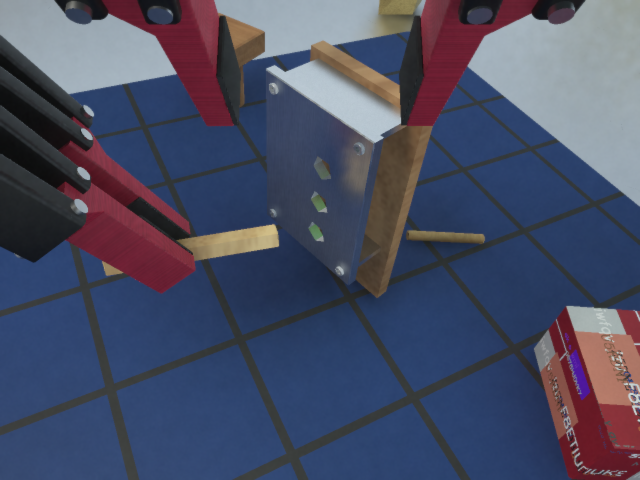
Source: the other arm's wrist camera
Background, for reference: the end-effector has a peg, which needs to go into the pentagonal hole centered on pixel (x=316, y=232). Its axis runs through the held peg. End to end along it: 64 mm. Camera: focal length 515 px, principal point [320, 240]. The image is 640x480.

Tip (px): [276, 236]
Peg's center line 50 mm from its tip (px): [144, 257]
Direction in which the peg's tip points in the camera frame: [0.96, -0.16, 0.22]
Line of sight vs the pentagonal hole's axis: 60°
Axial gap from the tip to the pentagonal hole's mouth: 22.6 mm
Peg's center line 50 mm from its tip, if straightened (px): [165, 304]
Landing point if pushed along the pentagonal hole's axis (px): [319, 210]
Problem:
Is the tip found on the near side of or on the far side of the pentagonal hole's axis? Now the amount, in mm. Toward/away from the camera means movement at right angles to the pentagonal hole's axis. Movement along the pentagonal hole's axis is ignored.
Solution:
Near side, 11.8 mm
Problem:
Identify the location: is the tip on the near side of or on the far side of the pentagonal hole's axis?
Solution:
Near side
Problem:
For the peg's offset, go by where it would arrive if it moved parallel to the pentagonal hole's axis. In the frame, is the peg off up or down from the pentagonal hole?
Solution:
up
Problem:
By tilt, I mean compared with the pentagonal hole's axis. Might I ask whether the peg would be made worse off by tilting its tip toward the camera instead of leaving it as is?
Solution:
Yes
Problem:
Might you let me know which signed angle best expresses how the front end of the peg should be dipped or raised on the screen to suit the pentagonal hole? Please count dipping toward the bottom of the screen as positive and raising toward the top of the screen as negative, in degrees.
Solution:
-22°
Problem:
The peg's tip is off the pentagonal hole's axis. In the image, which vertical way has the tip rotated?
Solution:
Down
